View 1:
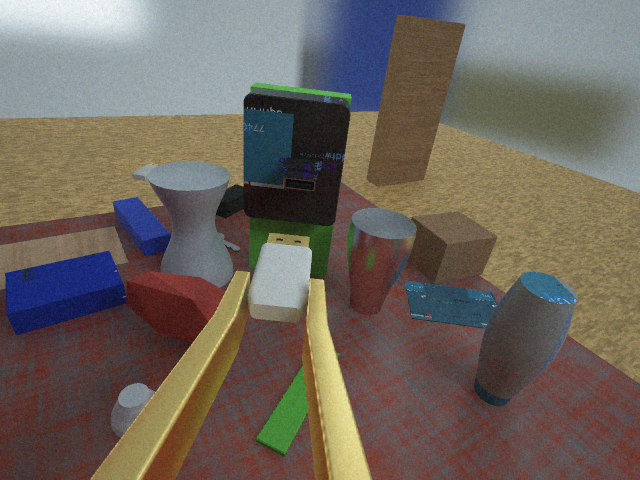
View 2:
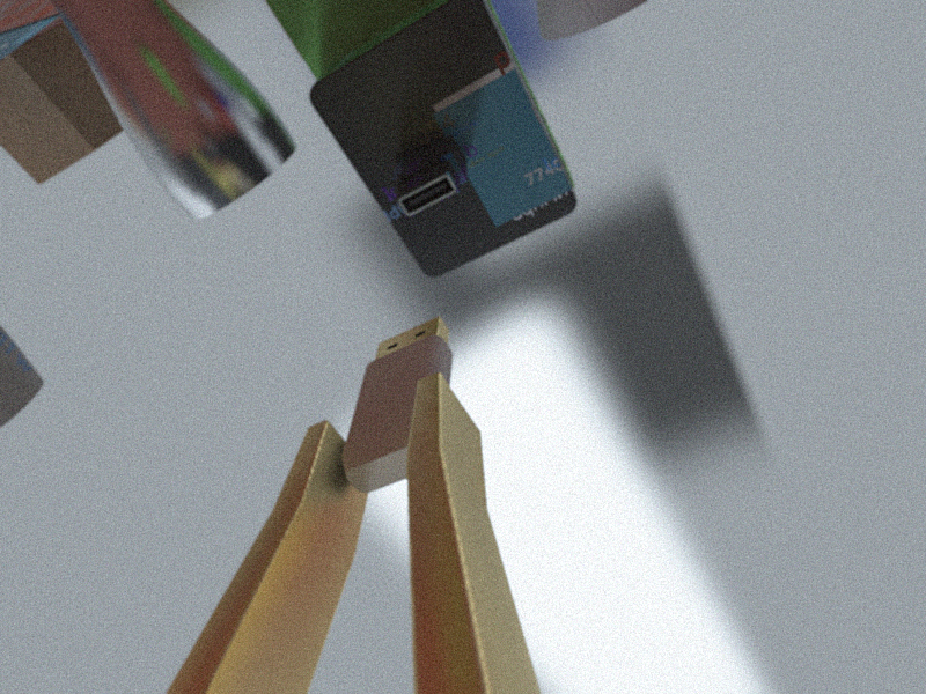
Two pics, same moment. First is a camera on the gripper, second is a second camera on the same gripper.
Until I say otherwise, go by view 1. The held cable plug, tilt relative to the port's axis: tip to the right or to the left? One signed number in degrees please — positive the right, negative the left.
-1
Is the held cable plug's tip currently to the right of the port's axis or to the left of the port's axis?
Right
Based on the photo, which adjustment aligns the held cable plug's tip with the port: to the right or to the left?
Left
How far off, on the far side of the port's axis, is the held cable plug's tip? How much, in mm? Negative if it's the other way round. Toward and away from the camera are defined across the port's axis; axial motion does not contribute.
-5.3
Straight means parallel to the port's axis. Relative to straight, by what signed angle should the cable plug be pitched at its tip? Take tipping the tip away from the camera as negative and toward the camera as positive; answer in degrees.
-2°
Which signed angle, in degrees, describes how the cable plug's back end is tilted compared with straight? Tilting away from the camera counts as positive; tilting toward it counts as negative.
+2°
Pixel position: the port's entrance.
[299, 184]
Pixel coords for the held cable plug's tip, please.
[289, 239]
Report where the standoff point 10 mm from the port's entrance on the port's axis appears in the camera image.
[298, 190]
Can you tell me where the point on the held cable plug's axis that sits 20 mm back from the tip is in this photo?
[284, 264]
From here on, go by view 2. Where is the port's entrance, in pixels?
[427, 195]
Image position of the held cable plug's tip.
[413, 337]
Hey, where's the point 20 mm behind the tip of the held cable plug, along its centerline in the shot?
[405, 382]
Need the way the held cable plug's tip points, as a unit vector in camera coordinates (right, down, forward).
[0.04, -0.56, 0.83]
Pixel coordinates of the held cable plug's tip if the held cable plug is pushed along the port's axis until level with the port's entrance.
[428, 210]
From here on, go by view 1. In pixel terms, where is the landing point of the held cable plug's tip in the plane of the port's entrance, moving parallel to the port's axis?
[303, 177]
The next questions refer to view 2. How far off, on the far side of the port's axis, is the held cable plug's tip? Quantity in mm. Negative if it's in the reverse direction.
5.5
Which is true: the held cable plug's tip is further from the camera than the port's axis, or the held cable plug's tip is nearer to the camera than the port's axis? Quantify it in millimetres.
5.5 mm further
